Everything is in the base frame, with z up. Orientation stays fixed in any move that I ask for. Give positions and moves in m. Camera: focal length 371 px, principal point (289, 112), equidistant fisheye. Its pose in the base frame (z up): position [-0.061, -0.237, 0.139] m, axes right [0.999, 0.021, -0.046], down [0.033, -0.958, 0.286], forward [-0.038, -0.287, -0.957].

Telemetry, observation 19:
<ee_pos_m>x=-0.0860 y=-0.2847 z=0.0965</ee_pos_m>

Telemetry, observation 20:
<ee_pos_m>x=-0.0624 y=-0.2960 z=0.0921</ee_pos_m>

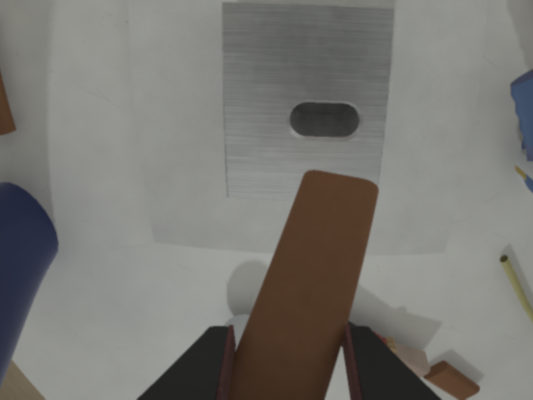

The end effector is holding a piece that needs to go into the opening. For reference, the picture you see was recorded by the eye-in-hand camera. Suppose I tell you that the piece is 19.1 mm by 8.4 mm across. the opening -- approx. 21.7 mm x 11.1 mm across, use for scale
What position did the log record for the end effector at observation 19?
x=-0.0860 y=-0.2847 z=0.0965
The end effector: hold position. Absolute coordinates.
x=-0.0624 y=-0.2960 z=0.0921
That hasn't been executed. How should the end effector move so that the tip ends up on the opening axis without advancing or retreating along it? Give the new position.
x=-0.0654 y=-0.2887 z=0.0921
